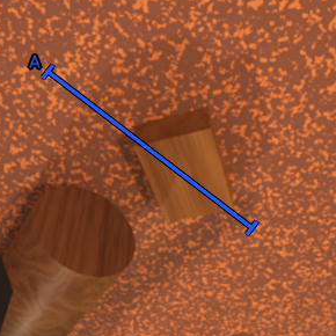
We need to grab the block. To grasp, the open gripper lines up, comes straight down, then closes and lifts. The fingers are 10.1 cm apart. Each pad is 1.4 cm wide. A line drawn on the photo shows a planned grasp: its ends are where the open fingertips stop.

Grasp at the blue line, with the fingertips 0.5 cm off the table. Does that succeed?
Yes.
